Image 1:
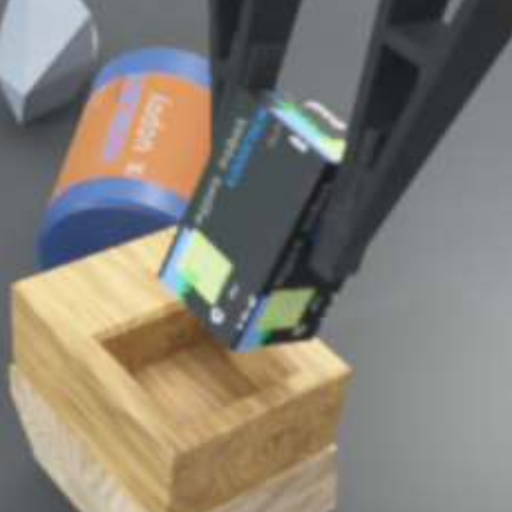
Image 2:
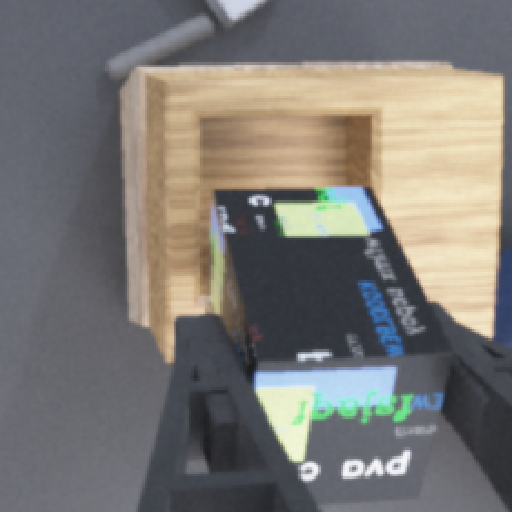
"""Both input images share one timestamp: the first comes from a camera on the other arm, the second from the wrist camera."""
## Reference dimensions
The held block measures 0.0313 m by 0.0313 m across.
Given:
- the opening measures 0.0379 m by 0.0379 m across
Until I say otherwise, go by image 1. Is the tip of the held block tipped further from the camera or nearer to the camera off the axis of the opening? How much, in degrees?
nearer, 11 degrees
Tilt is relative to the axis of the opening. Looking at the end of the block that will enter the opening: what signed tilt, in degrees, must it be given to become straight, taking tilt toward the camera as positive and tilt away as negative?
-11°
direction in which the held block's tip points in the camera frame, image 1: [-0.42, 0.75, 0.51]
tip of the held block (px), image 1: x=235, y=309
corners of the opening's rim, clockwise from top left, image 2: x=201, y=119, x=374, y=114, x=370, y=288, x=201, y=296
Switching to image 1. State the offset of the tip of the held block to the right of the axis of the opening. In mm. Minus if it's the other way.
8.6
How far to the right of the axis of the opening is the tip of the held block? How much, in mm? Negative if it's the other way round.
8.6
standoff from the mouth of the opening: 15.9 mm
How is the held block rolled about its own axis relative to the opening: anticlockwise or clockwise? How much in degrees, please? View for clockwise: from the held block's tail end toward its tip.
0 degrees
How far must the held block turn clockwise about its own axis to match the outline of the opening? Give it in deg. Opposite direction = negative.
0
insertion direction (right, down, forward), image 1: [-0.15, 0.69, 0.71]
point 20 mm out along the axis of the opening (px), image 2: x=315, y=223
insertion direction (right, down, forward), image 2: [-0.01, -0.13, 0.99]
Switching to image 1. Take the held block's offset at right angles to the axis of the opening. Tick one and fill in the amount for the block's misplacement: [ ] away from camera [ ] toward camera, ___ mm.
Away from camera, 1.4 mm
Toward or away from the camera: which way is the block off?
Away from the camera
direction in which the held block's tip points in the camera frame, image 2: [0.03, -0.46, 0.89]
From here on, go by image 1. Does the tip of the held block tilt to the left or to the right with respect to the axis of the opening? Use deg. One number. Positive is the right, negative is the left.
-16
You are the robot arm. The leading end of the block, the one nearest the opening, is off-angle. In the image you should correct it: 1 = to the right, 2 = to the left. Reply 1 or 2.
1
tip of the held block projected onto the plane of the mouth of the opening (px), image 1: x=228, y=354
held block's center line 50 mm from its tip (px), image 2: x=339, y=422
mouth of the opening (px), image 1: x=196, y=353
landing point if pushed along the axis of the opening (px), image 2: x=267, y=240
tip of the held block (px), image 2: x=286, y=256
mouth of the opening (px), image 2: x=289, y=205
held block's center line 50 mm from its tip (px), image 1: x=319, y=140
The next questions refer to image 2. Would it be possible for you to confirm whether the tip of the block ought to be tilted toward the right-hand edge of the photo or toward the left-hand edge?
It ought to be tilted toward the left-hand edge.
